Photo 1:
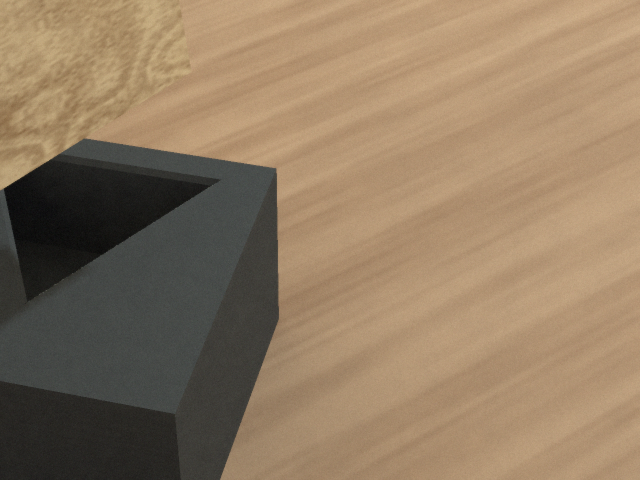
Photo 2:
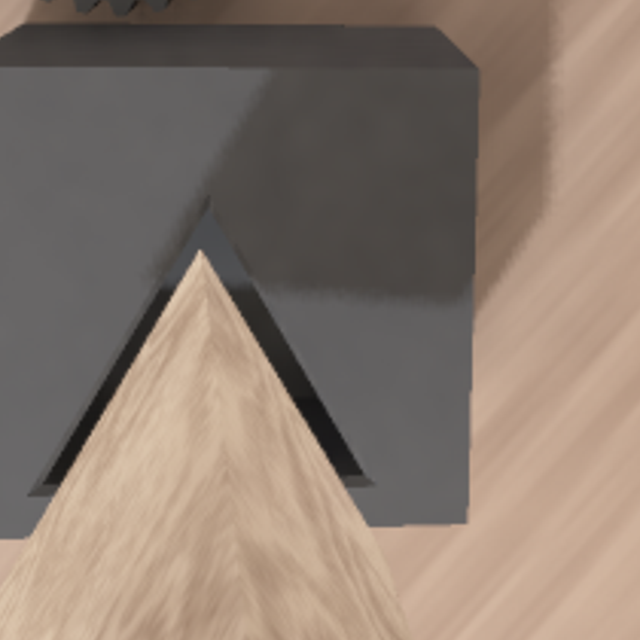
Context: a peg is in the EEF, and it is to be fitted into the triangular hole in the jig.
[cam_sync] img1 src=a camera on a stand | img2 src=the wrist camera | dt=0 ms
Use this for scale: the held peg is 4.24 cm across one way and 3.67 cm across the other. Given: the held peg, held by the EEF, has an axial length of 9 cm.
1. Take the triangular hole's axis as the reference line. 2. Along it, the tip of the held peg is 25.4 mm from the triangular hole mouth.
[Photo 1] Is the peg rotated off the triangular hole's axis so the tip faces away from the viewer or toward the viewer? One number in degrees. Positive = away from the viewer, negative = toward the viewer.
-2.9
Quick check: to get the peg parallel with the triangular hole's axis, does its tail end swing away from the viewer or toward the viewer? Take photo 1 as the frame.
toward
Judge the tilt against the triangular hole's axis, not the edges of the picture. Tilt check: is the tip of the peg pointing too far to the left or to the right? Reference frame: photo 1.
right
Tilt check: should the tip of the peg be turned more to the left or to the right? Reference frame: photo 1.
left
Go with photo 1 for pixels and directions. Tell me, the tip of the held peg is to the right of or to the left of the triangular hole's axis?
left
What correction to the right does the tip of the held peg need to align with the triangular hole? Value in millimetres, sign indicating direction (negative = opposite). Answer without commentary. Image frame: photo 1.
2
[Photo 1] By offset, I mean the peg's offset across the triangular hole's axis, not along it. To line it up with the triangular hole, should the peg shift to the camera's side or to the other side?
the other side
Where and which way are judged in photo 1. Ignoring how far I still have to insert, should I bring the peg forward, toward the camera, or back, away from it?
I should bring it back.
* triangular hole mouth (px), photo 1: (78, 205)
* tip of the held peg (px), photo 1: (50, 105)
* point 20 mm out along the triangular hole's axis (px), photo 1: (66, 117)
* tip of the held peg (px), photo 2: (198, 467)
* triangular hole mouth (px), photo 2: (206, 393)
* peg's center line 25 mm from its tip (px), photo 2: (209, 620)
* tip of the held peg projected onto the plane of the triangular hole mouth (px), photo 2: (210, 363)
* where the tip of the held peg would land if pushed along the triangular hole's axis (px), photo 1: (67, 219)
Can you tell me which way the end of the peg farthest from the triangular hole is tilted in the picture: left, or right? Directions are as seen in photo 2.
Right
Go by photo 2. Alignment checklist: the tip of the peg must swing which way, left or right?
right
